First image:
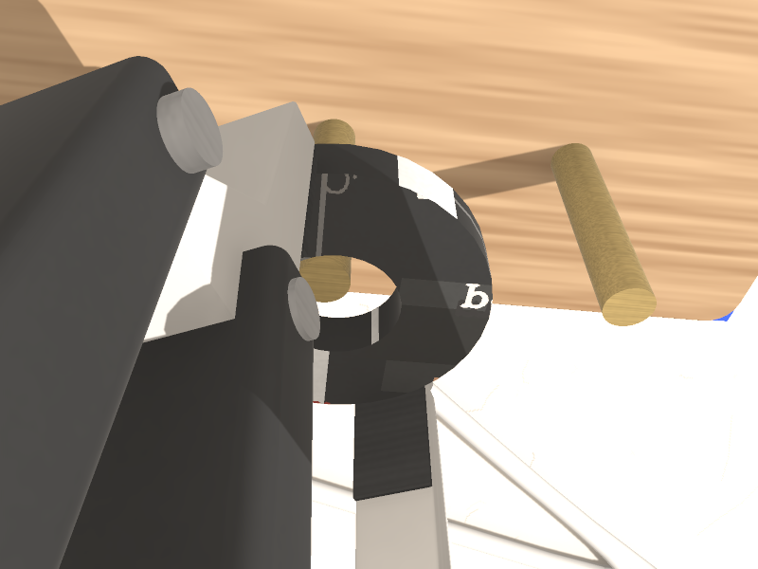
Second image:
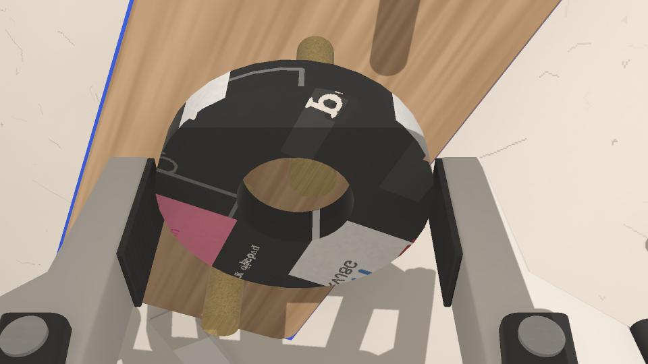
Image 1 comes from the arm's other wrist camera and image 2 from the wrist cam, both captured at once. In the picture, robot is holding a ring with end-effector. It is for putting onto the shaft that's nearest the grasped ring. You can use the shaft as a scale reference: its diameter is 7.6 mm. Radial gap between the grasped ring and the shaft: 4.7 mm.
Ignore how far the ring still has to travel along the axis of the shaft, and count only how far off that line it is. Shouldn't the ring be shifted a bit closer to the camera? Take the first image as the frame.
No

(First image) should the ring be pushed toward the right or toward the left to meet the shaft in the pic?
toward the left

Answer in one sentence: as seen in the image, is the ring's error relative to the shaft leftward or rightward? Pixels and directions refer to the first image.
Its error is rightward.

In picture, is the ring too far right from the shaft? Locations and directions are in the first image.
Yes
